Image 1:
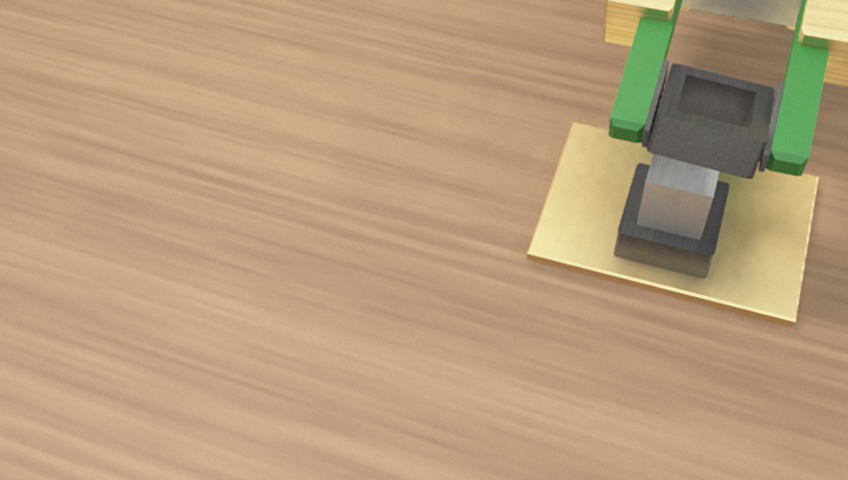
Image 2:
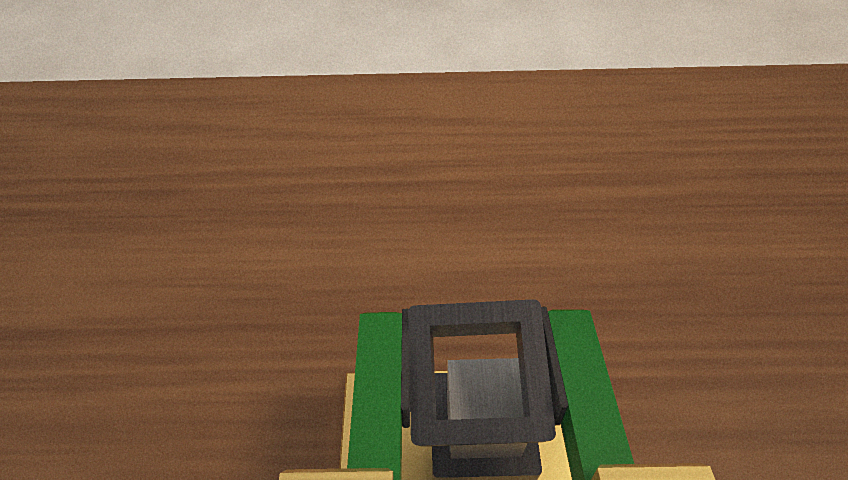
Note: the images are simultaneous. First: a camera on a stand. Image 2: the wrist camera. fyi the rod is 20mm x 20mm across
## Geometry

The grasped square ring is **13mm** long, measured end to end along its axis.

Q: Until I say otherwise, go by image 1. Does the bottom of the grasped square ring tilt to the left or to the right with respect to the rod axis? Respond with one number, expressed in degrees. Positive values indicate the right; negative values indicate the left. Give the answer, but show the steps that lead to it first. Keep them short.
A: Bottom at (704, 138)
10 mm back along its center line: (714, 109)
If it were straight, that would be at (711, 114)
The difference has a component of 1.9 px to the right
At about 3.63 px/mm, that's 1.9 / 3.63 = 0.5 mm
Its upper end leans asin(0.5 / 10) = 3° that way, so its bottom points to the left
Final answer: -3
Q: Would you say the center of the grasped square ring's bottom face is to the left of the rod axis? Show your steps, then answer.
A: Bottom at (704, 138), rod at (685, 164)
Gap along the axis ≈ 12.7 mm
Pushed straight on, it lands at (697, 166)
Its miss has a component of 11.8 px to the right
Scale that way ≈ 3.42 px/mm
Offset = 11.8 / 3.42 = 3.5 mm
Final answer: No
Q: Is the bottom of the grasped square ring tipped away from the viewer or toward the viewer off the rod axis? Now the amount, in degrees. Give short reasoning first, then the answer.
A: If it were straight, the grasped square ring would be seen about 43° from end-on
It's seen about 58° from end-on
Its upper end leans 58 - 43 = 15° away from the viewer, so its bottom points toward the viewer
Final answer: 15° toward
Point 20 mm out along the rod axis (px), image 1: (697, 119)
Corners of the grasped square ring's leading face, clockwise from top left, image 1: (661, 98), (761, 124), (752, 181), (645, 152)
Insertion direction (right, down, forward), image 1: [0.04, 0.59, 0.81]
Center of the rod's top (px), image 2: (487, 394)
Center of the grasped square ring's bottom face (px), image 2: (477, 377)
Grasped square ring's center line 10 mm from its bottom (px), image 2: (477, 371)
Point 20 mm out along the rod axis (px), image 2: (493, 363)
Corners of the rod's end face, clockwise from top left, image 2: (447, 360), (521, 358), (531, 433), (451, 435)
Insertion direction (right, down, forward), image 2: [0.03, 0.60, 0.80]
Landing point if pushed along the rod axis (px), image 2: (474, 396)
